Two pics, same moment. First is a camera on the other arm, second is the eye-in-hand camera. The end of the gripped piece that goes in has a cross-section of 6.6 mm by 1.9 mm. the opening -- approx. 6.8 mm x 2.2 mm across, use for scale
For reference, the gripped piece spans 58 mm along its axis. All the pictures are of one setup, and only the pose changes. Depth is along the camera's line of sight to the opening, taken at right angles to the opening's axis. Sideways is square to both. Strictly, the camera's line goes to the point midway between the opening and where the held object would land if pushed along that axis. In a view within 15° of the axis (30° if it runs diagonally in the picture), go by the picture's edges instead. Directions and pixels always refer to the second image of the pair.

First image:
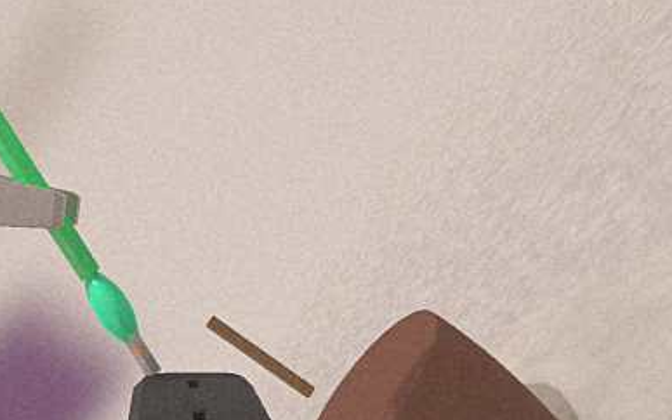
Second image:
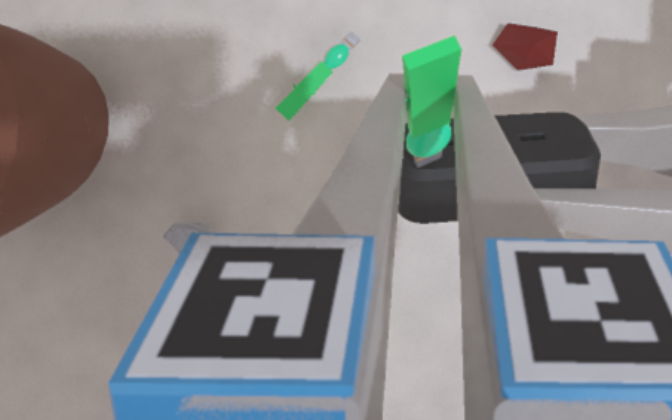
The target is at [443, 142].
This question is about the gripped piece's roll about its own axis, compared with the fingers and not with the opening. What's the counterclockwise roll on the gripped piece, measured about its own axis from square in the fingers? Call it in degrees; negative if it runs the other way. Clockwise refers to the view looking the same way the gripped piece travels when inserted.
25
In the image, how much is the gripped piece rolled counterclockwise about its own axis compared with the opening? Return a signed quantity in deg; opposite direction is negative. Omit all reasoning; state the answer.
18
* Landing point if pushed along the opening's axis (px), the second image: [427, 163]
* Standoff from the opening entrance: 1 mm

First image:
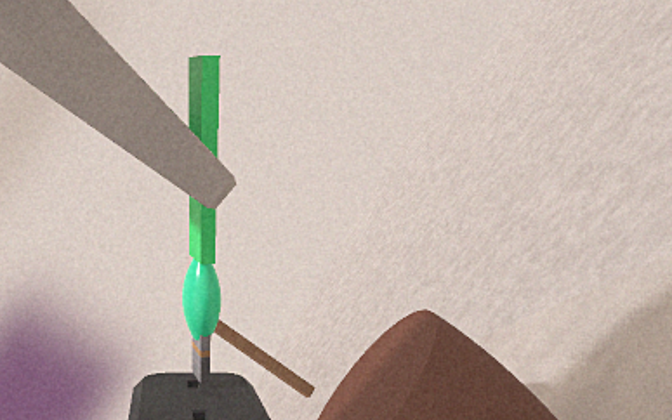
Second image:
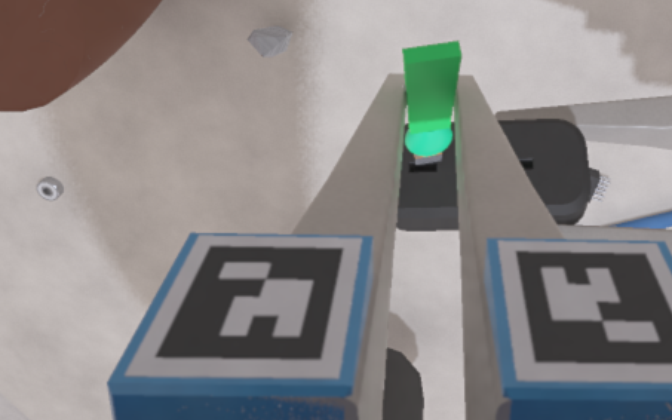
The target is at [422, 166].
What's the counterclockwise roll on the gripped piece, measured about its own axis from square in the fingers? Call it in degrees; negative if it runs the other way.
11
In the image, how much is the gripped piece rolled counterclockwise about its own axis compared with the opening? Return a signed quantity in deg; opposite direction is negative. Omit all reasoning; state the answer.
11
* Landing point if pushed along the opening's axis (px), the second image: [428, 161]
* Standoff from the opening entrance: 2 mm
